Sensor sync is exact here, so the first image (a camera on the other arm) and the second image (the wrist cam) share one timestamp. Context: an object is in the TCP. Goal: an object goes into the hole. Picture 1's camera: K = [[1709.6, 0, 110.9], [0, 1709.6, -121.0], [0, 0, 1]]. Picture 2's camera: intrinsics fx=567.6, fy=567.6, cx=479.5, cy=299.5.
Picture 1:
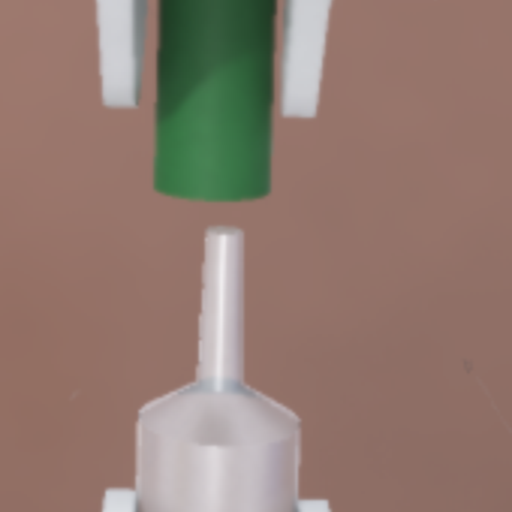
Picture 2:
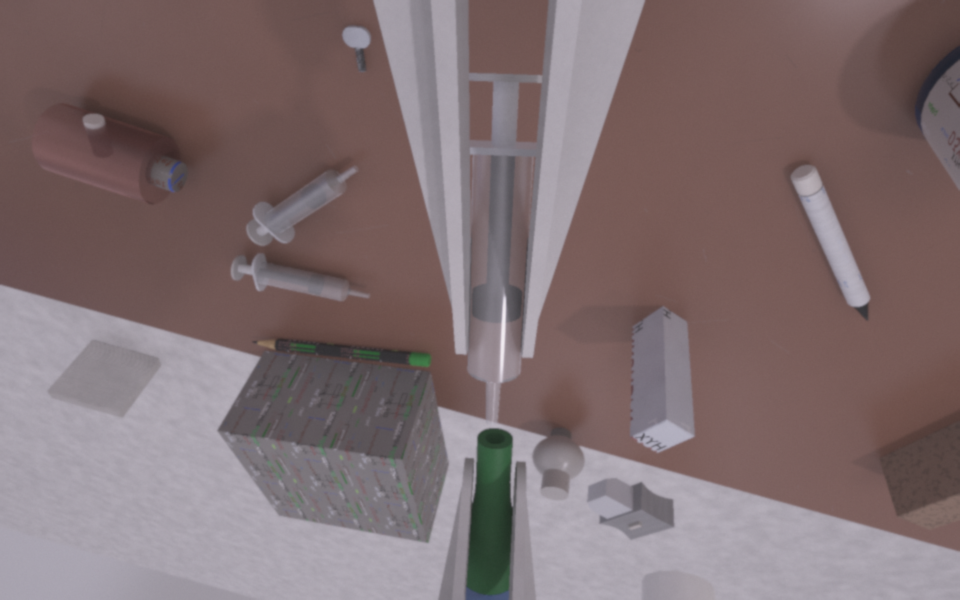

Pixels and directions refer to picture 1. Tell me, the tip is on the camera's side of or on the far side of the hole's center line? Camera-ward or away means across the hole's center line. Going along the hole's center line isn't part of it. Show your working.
Picture 1: tip at (224, 230), hole at (211, 189)
Picture 2: tip at (491, 422), hole at (495, 438)
Let g be the gap along the axis, d the offset away from picture 1's camera, and s the offset to the right in picture 1
s ≈ 1.2 mm
In picture 1 it looks 3.5 mm out along the axis: 0.98 g - 0.19 d = 3.5
In picture 2 it looks 4.3 mm out along the axis: 0.82 g + 0.57 d = 4.3
Solving: g = 3.9 mm, d = 1.9 mm
Answer: Far side
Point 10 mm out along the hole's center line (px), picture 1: (208, 305)
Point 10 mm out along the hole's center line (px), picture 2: (496, 406)
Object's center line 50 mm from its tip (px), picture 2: (499, 248)
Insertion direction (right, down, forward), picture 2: [-0.03, 0.93, 0.36]
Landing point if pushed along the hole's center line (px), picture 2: (491, 434)
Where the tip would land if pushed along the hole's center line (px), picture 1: (225, 185)
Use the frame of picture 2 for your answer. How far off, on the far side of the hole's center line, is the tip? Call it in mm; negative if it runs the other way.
1.9
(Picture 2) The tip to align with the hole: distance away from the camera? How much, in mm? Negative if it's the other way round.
-1.9
